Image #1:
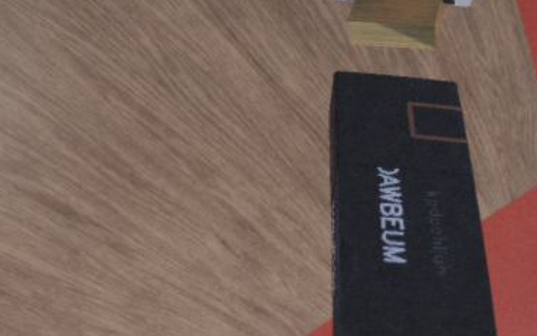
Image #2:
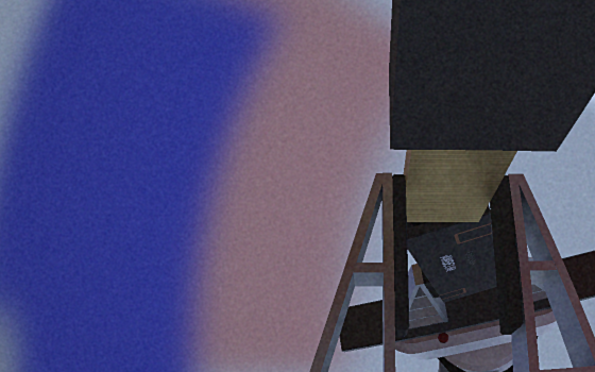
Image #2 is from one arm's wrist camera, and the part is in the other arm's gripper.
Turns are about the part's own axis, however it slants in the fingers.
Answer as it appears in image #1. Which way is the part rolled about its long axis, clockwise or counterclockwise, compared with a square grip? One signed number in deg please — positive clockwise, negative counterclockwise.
+4
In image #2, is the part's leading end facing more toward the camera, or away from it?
Toward
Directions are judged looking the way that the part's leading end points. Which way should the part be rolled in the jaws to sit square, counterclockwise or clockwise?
Counterclockwise
